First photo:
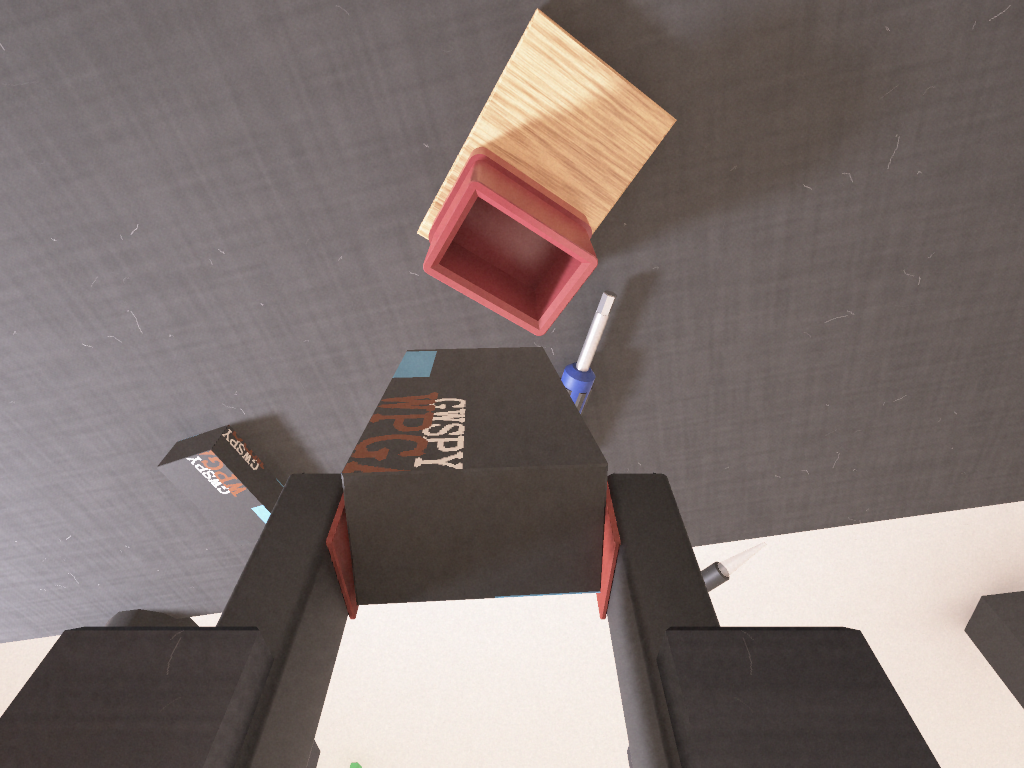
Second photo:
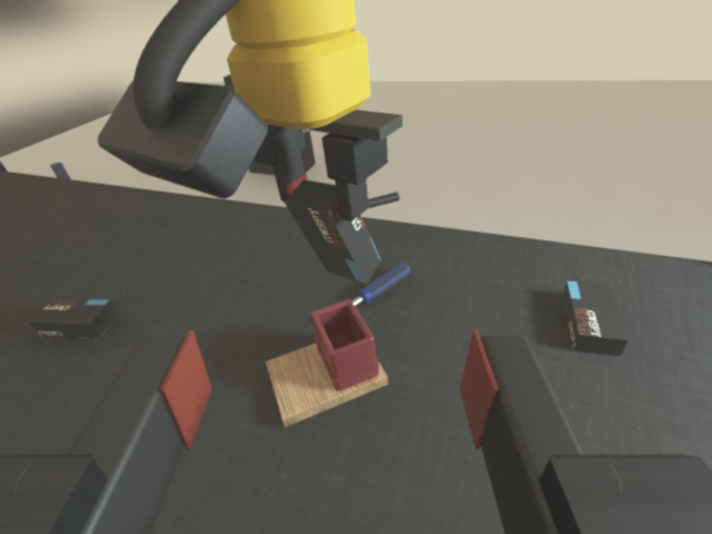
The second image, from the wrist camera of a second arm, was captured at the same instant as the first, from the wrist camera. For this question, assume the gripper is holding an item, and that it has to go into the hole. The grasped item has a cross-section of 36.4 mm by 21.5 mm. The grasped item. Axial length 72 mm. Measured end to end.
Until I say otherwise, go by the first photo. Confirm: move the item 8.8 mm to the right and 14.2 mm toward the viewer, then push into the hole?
Not yet. Swing the item's back end 3° to the left and 18° away from the viewer, pivoting on its leading end. Roll it 32° clockwise, as seen from its back end. Then make that move, and guide it straight in.
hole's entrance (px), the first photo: (510, 265)
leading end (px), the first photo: (476, 385)
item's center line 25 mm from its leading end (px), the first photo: (477, 418)
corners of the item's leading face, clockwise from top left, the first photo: (407, 349), (542, 346), (541, 420), (412, 424)
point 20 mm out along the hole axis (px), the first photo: (510, 289)
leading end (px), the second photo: (353, 266)
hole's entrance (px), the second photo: (340, 324)
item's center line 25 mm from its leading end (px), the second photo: (342, 245)
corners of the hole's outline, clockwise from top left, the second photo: (317, 313), (347, 303), (366, 336), (334, 348)
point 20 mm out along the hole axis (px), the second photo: (337, 306)
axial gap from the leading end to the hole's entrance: 53.3 mm
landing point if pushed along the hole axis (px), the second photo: (360, 318)
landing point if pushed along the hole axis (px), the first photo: (483, 301)
